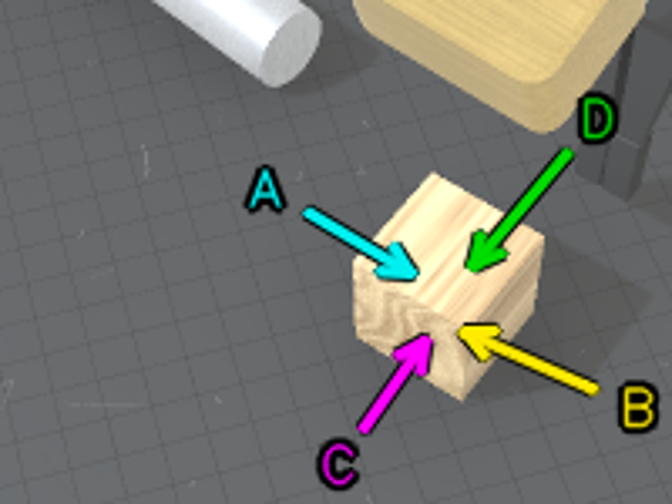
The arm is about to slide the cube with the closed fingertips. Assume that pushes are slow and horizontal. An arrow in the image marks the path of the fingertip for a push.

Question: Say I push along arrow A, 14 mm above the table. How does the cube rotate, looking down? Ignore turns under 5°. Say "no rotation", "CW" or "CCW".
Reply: no rotation
